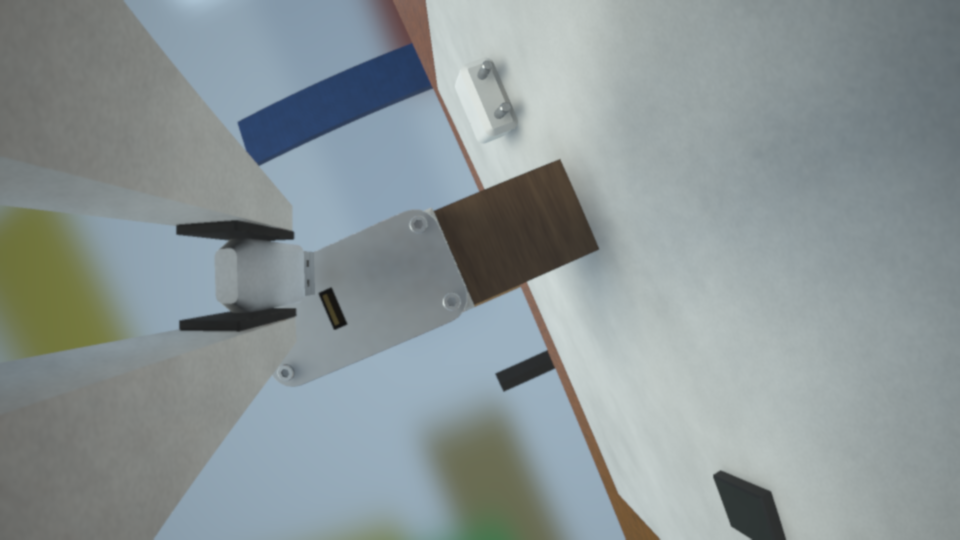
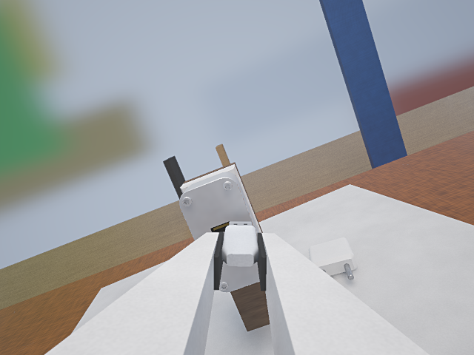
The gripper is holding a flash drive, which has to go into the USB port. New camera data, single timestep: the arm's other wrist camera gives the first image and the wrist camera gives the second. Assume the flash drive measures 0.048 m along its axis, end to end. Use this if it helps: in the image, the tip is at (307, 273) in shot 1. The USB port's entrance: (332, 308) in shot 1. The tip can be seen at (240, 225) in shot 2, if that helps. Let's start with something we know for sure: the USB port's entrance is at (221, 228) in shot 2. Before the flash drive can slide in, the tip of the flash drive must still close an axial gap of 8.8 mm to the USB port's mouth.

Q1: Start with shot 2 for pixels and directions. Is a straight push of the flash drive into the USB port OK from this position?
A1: No. Tilt the flash drive's back end 3 deg to the far side, pivoting on its tip. Twist it 22 deg counterclockwise, as seen from its back end. Move the flash drive 10 mm left and 6 mm to the far side. Then push it straight in.
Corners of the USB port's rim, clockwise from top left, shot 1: (317, 292), (331, 286), (348, 324), (334, 330)
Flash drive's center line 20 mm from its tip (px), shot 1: (280, 274)
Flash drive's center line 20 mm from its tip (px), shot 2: (240, 237)
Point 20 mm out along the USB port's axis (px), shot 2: (219, 242)
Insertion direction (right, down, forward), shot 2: [0.01, -0.18, 0.98]
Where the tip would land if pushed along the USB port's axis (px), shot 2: (240, 220)
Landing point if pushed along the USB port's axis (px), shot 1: (315, 273)
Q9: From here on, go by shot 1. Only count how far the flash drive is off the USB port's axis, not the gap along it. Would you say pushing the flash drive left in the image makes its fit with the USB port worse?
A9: Yes
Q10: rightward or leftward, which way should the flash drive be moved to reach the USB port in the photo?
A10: rightward
